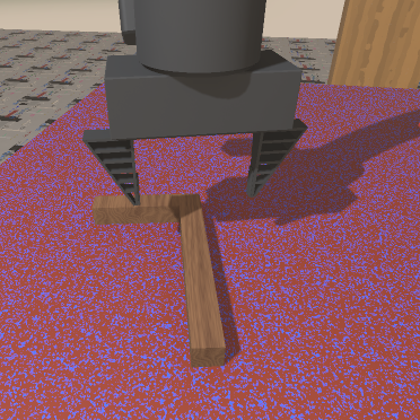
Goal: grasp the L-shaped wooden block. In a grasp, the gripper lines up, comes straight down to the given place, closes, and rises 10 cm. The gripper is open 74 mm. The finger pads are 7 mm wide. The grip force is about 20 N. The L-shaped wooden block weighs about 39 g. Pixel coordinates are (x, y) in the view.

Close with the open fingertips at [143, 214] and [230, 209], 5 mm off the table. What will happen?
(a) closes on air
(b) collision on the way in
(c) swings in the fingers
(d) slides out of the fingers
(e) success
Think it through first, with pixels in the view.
Way in: a finger hits the L-shaped wooden block at [141, 204].
Answer: b
